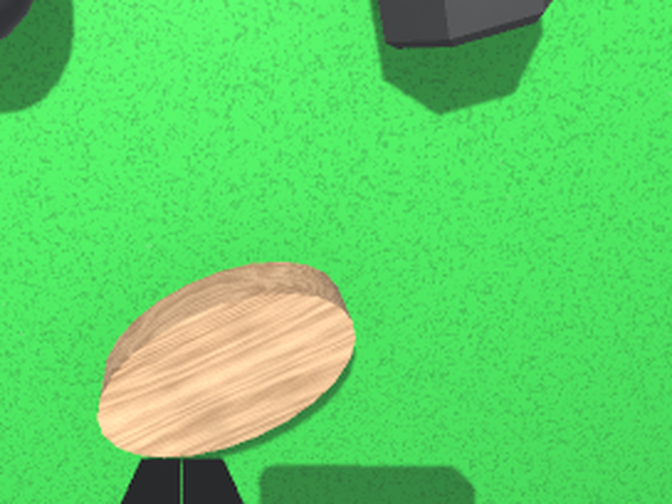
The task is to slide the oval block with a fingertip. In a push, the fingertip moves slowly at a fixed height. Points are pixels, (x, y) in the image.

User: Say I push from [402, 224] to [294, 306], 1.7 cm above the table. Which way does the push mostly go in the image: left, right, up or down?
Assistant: left

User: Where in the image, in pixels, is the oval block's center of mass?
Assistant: [222, 359]

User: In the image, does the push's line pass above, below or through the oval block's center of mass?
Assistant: Through it

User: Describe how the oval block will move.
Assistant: It slides along with almost no turn.
